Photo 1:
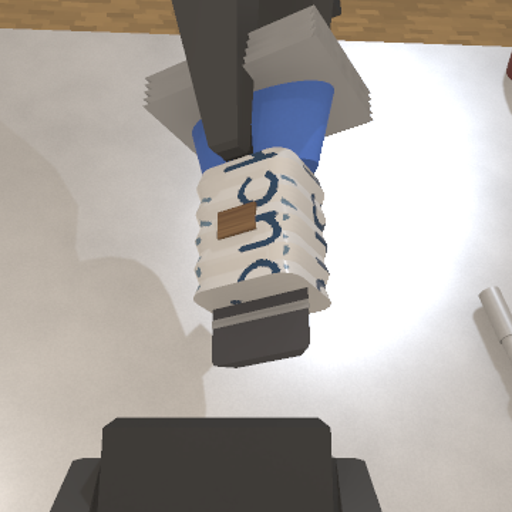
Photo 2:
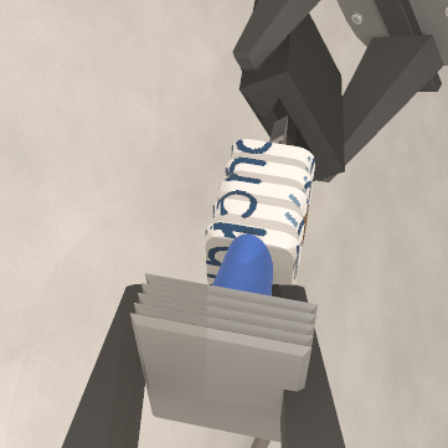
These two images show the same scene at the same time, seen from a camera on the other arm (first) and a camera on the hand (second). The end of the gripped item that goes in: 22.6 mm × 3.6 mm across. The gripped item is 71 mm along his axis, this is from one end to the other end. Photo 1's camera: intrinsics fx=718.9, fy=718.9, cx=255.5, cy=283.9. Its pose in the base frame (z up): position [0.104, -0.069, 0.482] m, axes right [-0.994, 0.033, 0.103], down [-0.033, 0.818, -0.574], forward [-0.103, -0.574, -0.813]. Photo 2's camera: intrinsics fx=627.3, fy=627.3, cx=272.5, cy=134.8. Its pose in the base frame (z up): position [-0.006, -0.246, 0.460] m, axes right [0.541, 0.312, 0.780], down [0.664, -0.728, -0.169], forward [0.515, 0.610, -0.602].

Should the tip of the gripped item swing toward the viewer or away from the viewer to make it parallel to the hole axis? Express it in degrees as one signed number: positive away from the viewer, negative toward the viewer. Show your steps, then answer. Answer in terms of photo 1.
Tip at (263, 359)
50 mm back along its center line: (260, 154)
If it were straight, that would be at (263, 138)
The difference has a component of 14.0 px away from the viewer
At about 2.14 px/mm, that's 14.0 / 2.14 = 6.5 mm
Its tail end leans asin(6.5 / 50) = 7° that way, so its tip points toward the viewer
=> +7
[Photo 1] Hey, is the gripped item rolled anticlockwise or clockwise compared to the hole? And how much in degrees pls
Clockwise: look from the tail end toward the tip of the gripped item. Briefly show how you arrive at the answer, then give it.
Across its tip, its midline runs from (220, 368) to (309, 350)
Matched to the hole, that would run from (213, 360) to (314, 359)
So it's rolled about 30° clockwise
=> 30 deg clockwise
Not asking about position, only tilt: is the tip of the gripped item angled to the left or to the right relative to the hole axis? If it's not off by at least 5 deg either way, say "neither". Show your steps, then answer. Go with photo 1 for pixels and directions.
Tip at (263, 359)
50 mm back along its center line: (260, 154)
If it were straight, that would be at (263, 138)
The difference has a component of 1.9 px to the left
At about 4.41 px/mm, that's 1.9 / 4.41 = 0.4 mm
Its tail end leans asin(0.4 / 50) = 0° that way
=> neither
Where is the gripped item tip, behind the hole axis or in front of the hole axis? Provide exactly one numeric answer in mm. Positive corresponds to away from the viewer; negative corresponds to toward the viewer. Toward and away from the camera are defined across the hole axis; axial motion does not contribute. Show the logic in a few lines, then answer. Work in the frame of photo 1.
Photo 1: tip at (263, 359), hole at (238, 420)
Photo 2: tip at (279, 142), hole at (290, 127)
Let g be the gap along the axis, d the offset away from photo 1's camera, and s the offset to the right in photo 1
s ≈ 5.0 mm
In photo 1 it looks 12.1 mm out along the axis: 0.99 g - 0.12 d = 12.1
In photo 2 it looks -2.6 mm across the axis (right is positive): -0.88 d - 0.48 s = -2.6
Solving: g = 12.2 mm, d = 0.2 mm
=> +0.2
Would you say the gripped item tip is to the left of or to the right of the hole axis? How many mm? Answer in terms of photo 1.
5.0 mm right
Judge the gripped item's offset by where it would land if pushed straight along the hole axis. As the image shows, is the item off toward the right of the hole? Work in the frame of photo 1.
Yes
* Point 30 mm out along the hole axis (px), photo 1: (239, 275)
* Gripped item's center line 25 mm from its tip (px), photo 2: (263, 211)
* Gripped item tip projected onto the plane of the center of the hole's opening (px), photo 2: (282, 115)
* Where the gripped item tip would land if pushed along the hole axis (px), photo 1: (264, 420)
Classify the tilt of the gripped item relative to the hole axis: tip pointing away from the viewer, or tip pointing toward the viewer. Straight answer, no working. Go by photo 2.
Toward
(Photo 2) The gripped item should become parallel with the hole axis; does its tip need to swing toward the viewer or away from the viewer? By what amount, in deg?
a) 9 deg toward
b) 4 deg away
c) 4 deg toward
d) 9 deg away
b
